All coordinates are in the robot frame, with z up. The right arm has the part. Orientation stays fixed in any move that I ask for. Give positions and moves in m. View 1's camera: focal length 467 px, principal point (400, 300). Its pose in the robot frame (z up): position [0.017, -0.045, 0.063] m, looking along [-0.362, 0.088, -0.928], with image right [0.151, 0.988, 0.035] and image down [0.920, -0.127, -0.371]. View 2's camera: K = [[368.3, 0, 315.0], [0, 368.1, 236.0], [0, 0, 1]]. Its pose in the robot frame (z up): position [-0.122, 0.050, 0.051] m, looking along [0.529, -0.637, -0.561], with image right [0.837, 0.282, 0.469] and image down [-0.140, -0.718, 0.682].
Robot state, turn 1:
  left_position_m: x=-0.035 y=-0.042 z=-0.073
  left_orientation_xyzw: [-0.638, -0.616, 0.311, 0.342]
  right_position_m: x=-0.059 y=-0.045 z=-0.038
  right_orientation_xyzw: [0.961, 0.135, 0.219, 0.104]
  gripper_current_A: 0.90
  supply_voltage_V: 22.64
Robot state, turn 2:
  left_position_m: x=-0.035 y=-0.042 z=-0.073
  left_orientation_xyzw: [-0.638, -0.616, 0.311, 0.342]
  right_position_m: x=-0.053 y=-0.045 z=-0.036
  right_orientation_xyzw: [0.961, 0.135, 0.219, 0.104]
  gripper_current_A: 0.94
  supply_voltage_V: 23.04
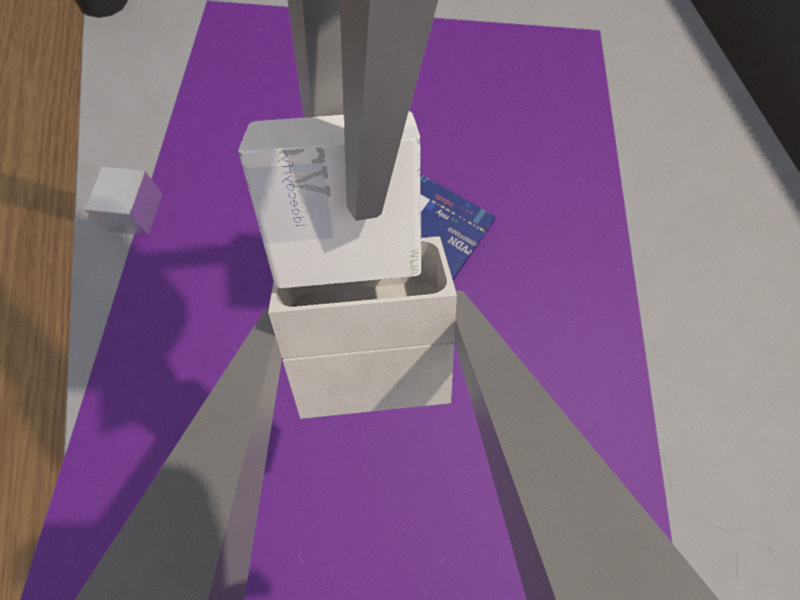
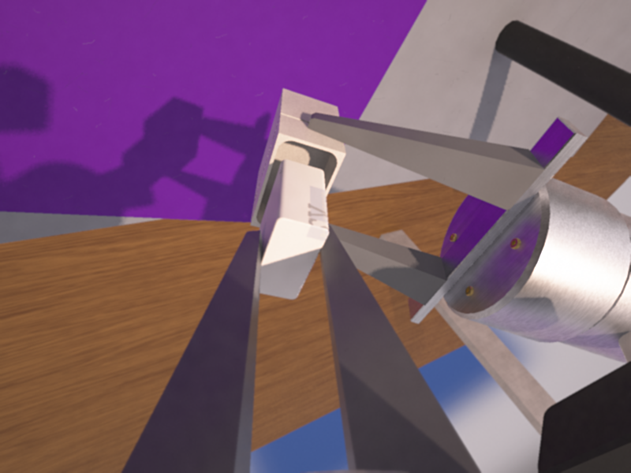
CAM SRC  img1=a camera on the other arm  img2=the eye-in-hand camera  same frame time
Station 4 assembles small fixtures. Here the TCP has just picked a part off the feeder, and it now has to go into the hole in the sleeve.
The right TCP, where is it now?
x=-0.053 y=-0.045 z=-0.036
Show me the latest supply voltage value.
23.04 V
